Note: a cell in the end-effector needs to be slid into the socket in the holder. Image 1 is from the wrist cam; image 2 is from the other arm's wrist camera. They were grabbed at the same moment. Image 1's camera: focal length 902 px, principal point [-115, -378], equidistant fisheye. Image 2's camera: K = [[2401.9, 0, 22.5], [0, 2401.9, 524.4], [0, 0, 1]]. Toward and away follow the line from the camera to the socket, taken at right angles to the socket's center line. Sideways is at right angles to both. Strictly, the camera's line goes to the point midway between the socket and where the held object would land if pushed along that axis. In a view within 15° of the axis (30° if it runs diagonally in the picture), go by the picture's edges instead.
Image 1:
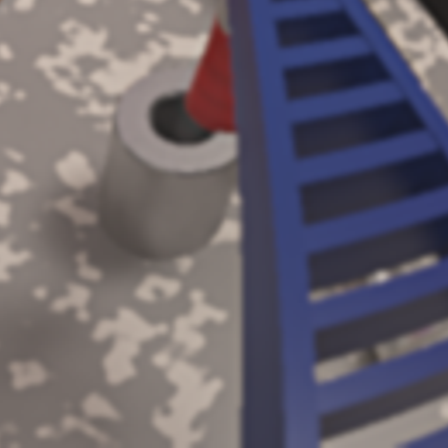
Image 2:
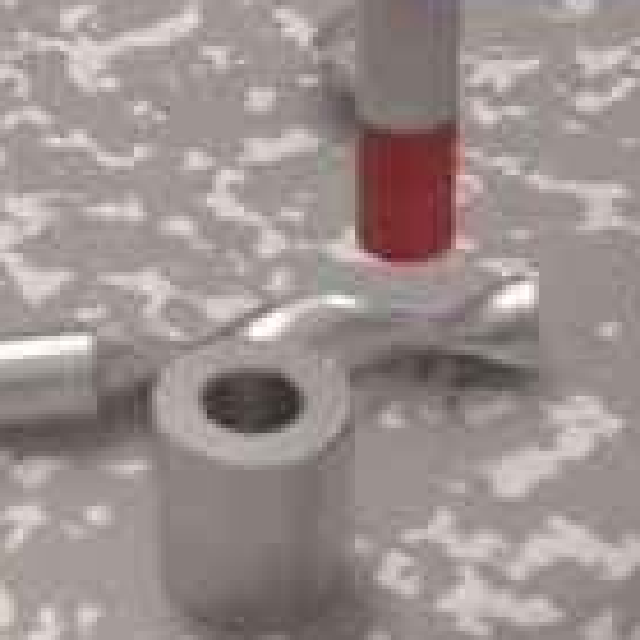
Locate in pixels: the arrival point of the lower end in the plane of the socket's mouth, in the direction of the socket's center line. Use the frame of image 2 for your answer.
[396, 394]
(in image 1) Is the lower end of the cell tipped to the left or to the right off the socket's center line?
left
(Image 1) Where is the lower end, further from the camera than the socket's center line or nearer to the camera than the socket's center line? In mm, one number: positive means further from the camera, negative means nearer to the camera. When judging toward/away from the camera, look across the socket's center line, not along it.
-15.2
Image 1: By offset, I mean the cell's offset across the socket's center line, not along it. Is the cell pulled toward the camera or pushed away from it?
pulled
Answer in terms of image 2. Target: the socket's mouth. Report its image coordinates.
[253, 398]
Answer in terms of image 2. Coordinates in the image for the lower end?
[405, 241]
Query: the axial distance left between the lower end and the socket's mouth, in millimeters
21.3 mm
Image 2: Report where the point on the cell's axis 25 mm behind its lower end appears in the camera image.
[408, 24]
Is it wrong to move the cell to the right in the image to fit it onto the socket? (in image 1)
Yes
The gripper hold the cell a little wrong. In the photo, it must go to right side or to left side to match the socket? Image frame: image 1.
Left side
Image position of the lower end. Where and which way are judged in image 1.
[222, 106]
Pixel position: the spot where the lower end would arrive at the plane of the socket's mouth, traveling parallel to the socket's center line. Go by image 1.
[196, 196]
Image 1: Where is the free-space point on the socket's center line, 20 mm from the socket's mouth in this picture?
[205, 30]
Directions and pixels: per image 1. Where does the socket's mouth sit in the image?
[185, 117]
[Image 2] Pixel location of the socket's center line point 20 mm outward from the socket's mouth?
[253, 256]
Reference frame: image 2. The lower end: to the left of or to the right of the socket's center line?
right
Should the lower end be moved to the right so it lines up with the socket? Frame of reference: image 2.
no
